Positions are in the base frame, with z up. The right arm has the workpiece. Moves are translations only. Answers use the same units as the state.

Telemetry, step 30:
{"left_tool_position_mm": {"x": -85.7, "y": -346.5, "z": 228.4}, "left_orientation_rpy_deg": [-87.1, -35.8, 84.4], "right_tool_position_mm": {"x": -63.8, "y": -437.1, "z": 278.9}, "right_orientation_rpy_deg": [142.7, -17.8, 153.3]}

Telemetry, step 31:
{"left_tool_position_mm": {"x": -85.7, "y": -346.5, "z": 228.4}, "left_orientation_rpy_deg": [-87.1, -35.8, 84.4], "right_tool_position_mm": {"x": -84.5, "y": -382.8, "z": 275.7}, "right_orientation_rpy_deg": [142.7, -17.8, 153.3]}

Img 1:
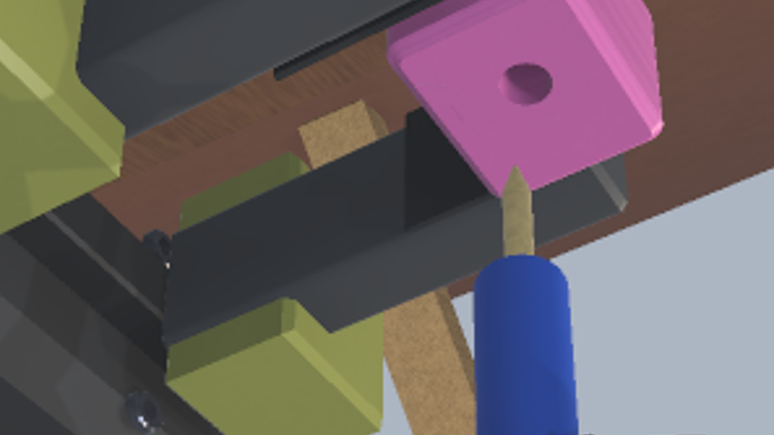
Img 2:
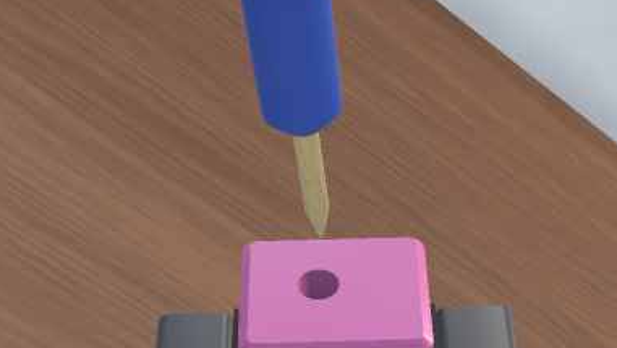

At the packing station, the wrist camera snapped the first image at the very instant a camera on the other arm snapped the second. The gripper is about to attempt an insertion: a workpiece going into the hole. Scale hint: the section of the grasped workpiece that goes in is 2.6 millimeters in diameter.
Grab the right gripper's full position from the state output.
{"x": -84.5, "y": -382.8, "z": 275.7}
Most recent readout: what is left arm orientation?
[-87.1, -35.8, 84.4]
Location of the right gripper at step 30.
{"x": -63.8, "y": -437.1, "z": 278.9}
